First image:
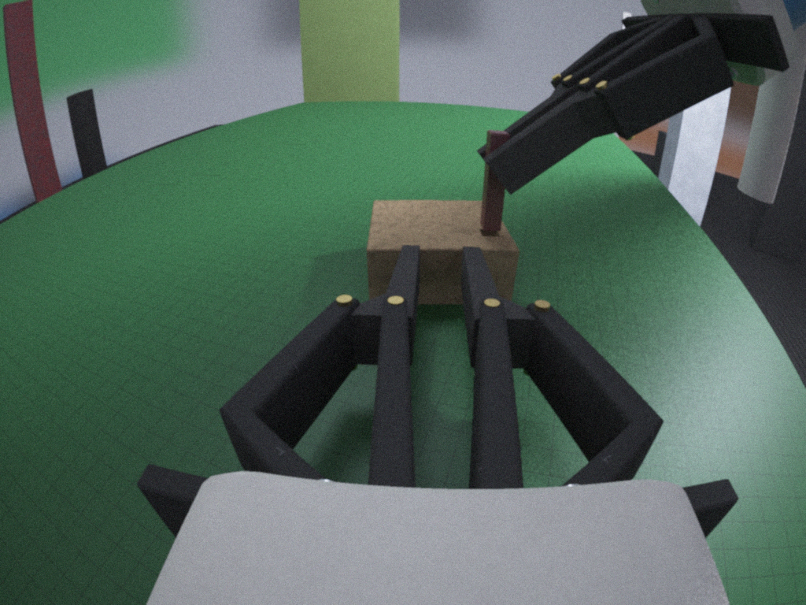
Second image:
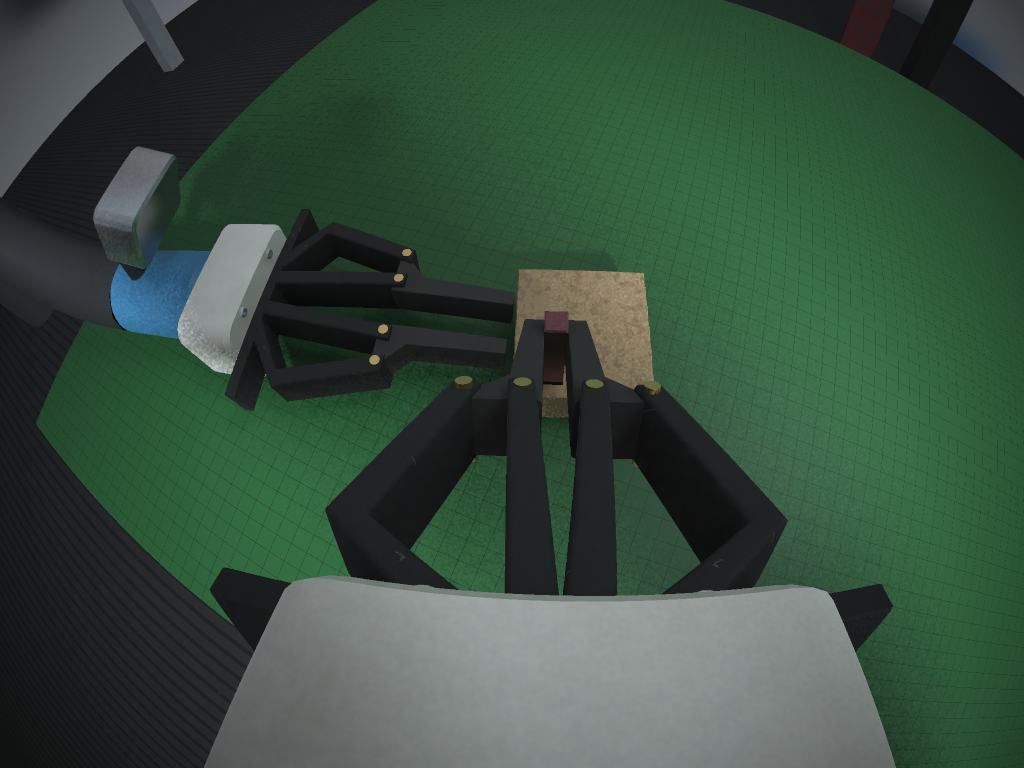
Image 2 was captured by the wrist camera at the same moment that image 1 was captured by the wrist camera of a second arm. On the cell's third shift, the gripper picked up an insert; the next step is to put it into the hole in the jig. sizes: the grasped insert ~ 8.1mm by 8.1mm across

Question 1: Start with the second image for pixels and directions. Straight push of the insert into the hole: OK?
Yes. It's lined up and straight, so guide it straight in.
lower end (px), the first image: [490, 228]
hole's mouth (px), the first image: [489, 232]
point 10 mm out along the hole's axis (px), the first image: [491, 212]
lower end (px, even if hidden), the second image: [553, 373]
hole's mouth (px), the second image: [552, 375]
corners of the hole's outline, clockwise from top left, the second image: [543, 366], [562, 366], [562, 385], [542, 384]
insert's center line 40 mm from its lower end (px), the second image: [556, 327]
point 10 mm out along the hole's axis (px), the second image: [553, 366]
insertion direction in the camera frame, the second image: [0.06, 0.37, 0.93]
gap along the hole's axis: 2.3 mm
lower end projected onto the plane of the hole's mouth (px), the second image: [552, 375]
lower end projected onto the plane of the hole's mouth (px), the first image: [489, 232]

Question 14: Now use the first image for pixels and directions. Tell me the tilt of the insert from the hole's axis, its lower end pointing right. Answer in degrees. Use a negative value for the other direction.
0
